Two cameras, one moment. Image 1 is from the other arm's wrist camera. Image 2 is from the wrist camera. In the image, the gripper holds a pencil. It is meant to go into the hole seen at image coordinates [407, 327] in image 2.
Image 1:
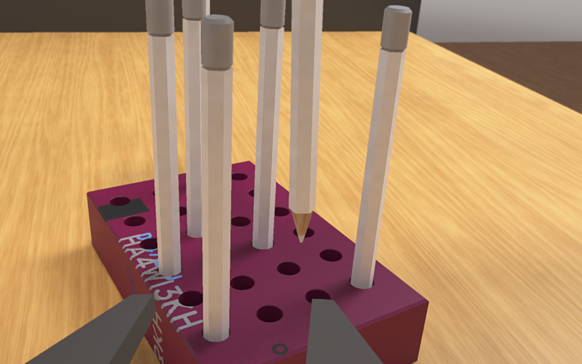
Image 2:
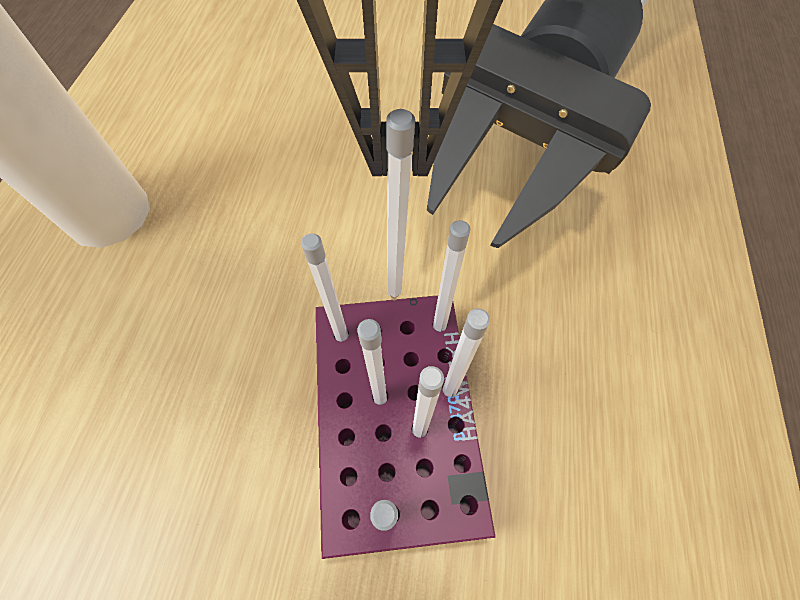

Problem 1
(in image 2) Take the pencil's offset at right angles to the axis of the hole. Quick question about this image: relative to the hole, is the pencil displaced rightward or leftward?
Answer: It's displaced leftward.

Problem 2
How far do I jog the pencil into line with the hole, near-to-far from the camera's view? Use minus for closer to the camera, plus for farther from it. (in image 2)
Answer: -4.4 mm

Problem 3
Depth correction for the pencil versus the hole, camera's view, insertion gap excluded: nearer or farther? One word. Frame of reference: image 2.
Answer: nearer

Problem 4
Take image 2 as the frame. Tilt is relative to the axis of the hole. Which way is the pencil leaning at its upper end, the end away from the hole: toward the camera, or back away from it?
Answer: Toward the camera

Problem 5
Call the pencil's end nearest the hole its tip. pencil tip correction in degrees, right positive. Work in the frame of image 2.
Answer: 2

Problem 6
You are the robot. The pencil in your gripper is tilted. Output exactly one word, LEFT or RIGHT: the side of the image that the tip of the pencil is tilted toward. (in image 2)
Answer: LEFT
